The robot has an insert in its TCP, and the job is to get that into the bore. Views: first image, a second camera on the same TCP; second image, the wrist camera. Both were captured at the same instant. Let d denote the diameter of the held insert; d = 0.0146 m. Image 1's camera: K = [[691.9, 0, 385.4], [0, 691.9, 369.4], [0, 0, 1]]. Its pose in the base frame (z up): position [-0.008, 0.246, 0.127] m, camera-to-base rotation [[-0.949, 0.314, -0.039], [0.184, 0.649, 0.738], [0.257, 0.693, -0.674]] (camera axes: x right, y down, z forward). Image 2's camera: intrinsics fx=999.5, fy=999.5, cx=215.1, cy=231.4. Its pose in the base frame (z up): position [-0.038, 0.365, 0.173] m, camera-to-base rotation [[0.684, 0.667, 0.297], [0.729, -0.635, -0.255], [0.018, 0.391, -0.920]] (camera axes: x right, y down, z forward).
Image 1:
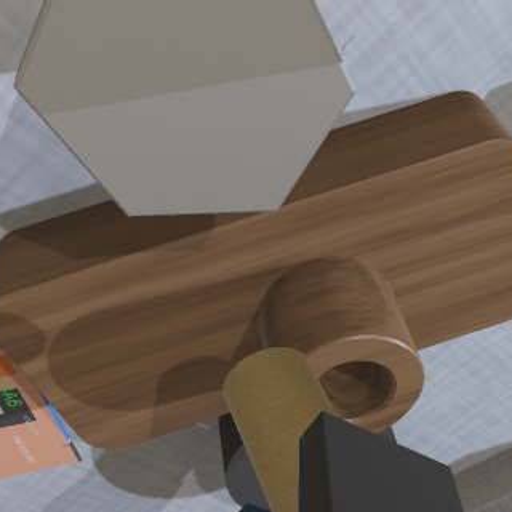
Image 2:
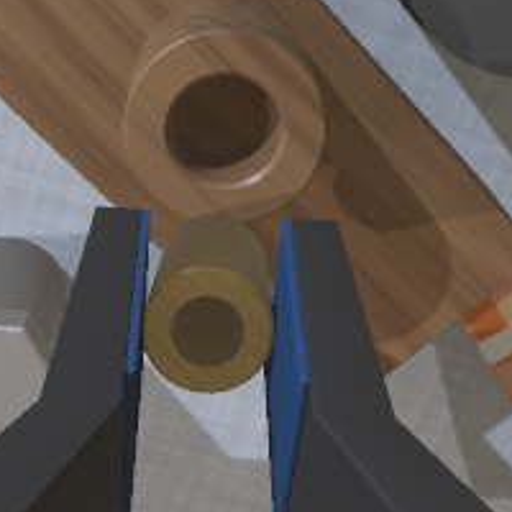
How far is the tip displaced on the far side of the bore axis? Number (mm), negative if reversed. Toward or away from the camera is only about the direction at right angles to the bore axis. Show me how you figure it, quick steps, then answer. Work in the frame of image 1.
Image 1: tip at (267, 379), bore at (352, 394)
Image 2: tip at (213, 266), bore at (225, 132)
Let g be the gap along the axis, d the offset away from image 1's camera, and s the offset to the right in image 1
s ≈ -13.4 mm
In image 1 it looks -6.3 mm out along the axis: 0.75 g + 0.66 d + 0.05 s = -6.3
In image 2 it looks -3.4 mm across the axis (right is positive): 0.84 d - 0.54 s = -3.4
Solving: g = 3.6 mm, d = -12.7 mm
Final answer: -12.7

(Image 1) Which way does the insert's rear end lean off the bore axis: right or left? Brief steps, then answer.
Tip at (267, 379)
10 mm back along its center line: (288, 425)
If it were straight, that would be at (276, 426)
The difference has a component of 11.8 px right
At about 6.63 px/mm, that's 11.8 / 6.63 = 1.8 mm
Its rear end leans asin(1.8 / 10) = 10° that way, so its tip points left
Final answer: Right

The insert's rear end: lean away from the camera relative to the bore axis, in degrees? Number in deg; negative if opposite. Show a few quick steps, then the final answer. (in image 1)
Tip at (267, 379)
10 mm back along its center line: (288, 425)
If it were straight, that would be at (276, 426)
The difference has a component of 4.0 px away from the camera
At about 4.25 px/mm, that's 4.0 / 4.25 = 0.9 mm
Its rear end leans asin(0.9 / 10) = 5° that way, so its tip points toward the camera
Final answer: 5

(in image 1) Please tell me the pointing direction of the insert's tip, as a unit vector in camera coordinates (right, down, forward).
[-0.43, -0.70, 0.57]

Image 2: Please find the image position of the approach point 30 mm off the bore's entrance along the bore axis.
(233, 216)

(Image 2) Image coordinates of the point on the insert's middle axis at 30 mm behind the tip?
(207, 331)

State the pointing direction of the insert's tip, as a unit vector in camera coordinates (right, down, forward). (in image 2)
[0.02, -0.20, 0.98]

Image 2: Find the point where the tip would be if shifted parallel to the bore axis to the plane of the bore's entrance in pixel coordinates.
(212, 256)

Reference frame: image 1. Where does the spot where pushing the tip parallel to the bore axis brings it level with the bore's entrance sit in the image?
(264, 365)
